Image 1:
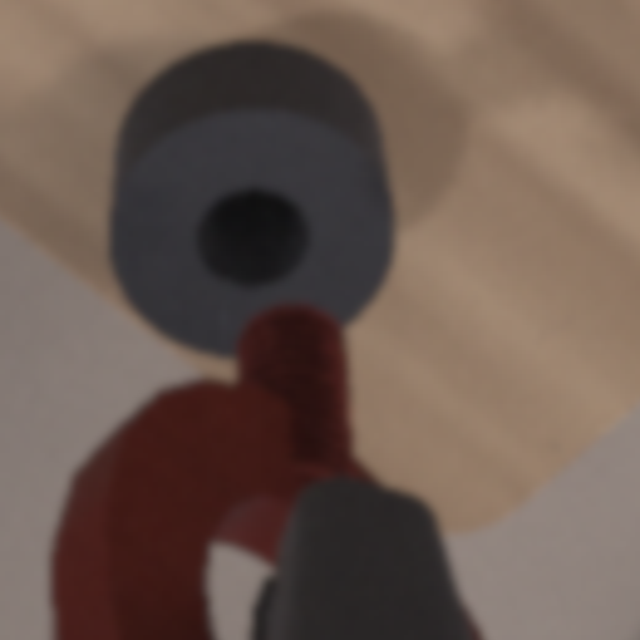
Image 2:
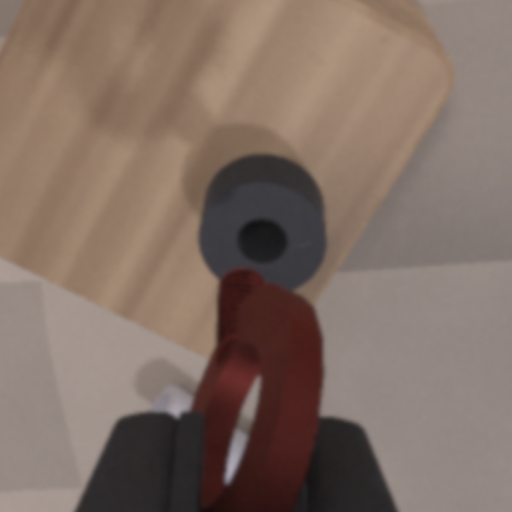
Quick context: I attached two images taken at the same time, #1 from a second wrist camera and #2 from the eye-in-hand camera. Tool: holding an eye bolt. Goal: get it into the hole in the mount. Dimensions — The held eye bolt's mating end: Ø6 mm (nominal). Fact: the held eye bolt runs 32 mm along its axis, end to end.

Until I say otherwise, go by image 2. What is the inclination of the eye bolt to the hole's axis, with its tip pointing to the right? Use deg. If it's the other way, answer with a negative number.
-3
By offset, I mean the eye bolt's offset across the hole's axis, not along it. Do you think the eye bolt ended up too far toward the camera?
Yes
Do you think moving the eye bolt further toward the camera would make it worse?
Yes
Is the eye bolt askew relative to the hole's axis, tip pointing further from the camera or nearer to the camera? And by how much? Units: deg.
nearer, 1°
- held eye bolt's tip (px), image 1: (292, 345)
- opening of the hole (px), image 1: (253, 238)
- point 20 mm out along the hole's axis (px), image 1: (264, 507)
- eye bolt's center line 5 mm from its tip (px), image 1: (294, 420)
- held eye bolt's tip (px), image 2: (242, 287)
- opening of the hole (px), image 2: (262, 241)
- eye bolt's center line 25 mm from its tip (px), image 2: (242, 486)
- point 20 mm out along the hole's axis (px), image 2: (256, 355)
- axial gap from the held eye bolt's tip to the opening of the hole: 11 mm
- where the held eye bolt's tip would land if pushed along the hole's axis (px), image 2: (247, 232)
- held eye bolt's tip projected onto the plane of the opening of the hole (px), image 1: (283, 214)
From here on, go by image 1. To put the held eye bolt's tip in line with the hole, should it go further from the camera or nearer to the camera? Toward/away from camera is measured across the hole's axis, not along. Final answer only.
further
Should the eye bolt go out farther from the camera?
Yes
